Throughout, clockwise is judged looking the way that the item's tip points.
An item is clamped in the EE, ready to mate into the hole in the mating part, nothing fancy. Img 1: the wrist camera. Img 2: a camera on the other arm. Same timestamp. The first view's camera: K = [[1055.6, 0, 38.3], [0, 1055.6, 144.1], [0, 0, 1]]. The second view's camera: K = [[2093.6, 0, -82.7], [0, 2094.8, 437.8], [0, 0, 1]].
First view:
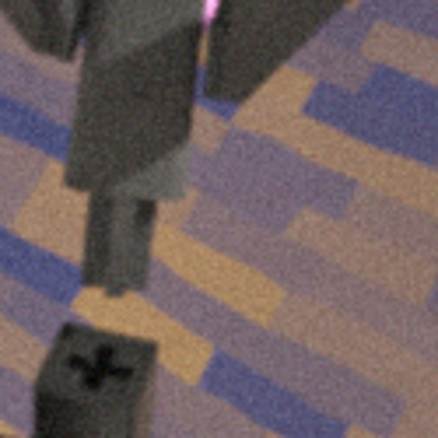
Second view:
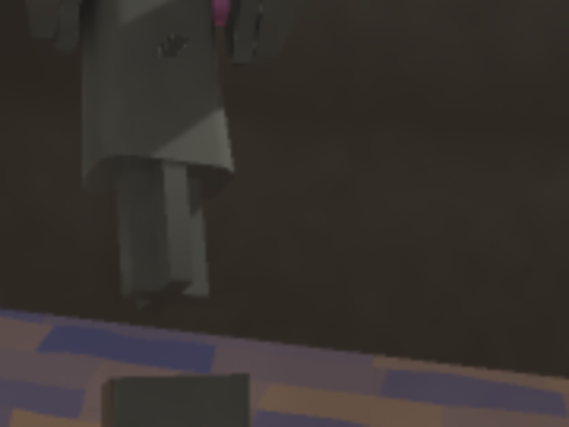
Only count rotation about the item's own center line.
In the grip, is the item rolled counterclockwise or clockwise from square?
counterclockwise
